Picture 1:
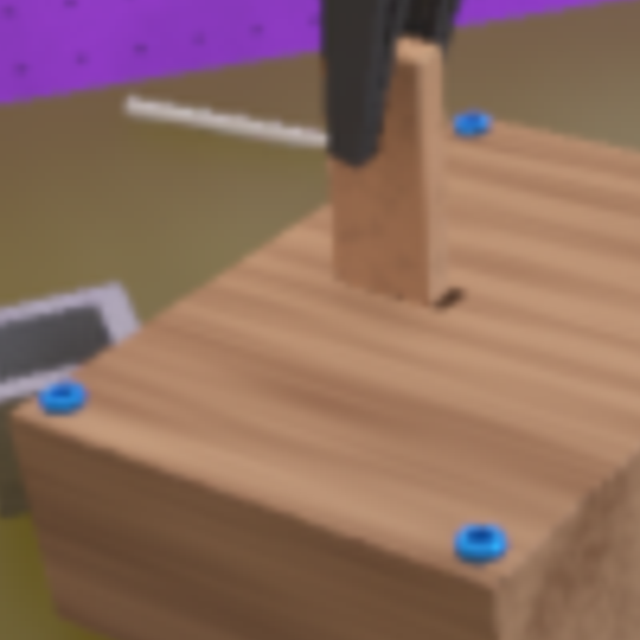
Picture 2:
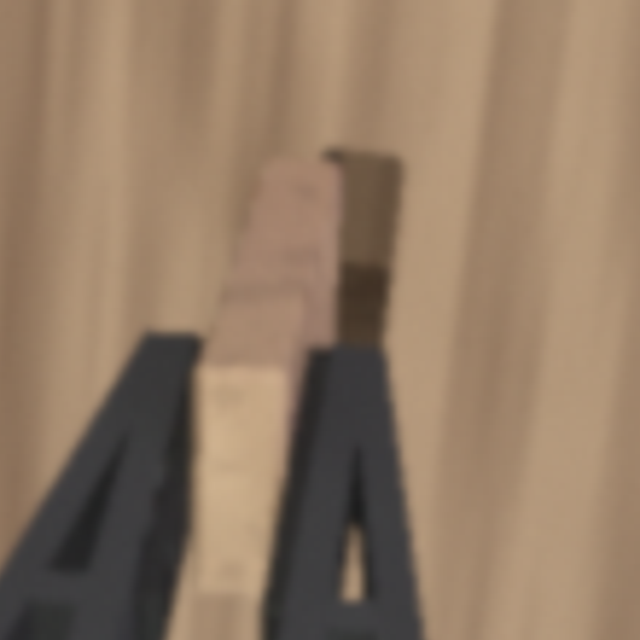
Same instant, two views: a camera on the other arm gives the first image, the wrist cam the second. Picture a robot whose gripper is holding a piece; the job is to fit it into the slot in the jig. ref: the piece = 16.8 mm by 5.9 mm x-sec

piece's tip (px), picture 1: (391, 287)
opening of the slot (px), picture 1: (409, 288)
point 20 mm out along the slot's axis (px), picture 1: (397, 167)
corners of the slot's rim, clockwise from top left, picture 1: (349, 285), (376, 266), (470, 292), (444, 312)
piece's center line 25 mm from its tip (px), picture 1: (384, 132)
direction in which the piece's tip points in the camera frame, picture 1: [0.00, 0.82, 0.57]
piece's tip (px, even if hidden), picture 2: (300, 256)
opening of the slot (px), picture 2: (351, 256)
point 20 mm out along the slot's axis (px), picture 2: (323, 351)
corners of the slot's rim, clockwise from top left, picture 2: (320, 145), (406, 156), (381, 364), (298, 353)
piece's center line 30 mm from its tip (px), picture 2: (253, 428)
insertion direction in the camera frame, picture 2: [0.18, -0.39, 0.90]
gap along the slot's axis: 2.1 mm
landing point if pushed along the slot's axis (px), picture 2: (303, 247)
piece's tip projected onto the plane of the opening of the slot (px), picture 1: (393, 299)

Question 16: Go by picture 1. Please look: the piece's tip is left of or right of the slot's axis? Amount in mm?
left, 2.6 mm

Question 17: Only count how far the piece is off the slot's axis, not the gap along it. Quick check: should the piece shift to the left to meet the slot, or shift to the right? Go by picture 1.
It should shift to the right.

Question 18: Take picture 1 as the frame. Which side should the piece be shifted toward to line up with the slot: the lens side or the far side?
the far side

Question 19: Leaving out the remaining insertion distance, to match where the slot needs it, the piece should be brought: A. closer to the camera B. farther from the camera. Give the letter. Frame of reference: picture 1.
B

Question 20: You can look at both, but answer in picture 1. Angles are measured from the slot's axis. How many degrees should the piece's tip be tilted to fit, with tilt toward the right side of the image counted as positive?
3°

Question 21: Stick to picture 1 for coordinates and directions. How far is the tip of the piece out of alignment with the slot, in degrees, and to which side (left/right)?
3 degrees, left

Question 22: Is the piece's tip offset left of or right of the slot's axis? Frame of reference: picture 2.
left

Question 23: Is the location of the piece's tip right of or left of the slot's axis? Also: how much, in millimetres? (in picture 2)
left, 3.9 mm
